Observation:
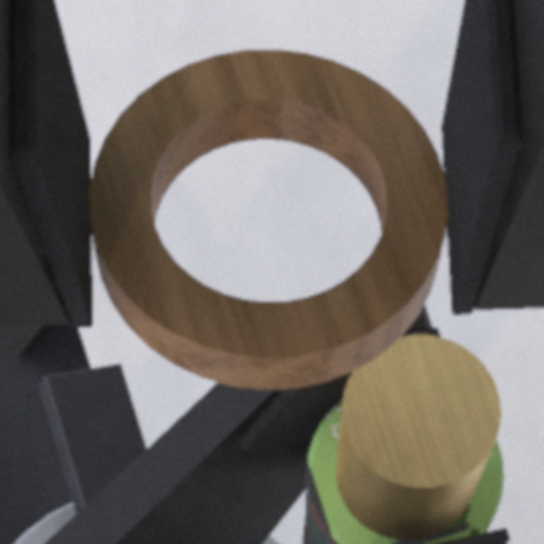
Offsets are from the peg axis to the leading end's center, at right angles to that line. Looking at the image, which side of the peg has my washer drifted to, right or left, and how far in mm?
Left, 18 mm
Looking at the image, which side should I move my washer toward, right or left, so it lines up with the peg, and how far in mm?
Right, 18 mm
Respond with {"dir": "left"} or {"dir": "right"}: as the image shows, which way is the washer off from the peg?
{"dir": "left"}
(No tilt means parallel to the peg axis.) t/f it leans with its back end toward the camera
false
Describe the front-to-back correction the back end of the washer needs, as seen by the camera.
Leaning toward the camera
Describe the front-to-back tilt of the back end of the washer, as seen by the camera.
Leaning away from the camera
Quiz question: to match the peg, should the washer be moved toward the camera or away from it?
Away from it
